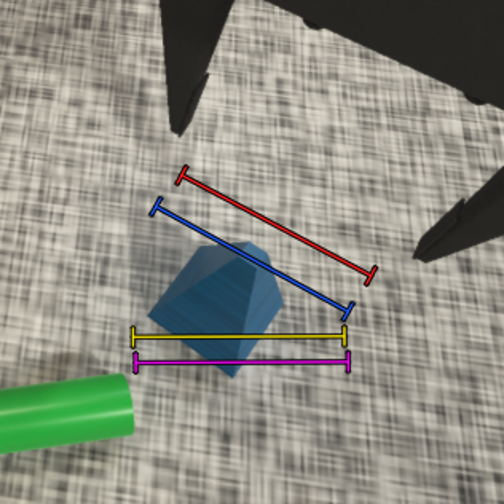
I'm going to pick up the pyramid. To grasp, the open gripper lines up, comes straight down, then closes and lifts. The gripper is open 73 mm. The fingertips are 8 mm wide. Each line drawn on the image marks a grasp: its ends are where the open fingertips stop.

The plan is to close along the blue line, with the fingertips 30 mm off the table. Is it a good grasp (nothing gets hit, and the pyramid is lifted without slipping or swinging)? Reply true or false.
true
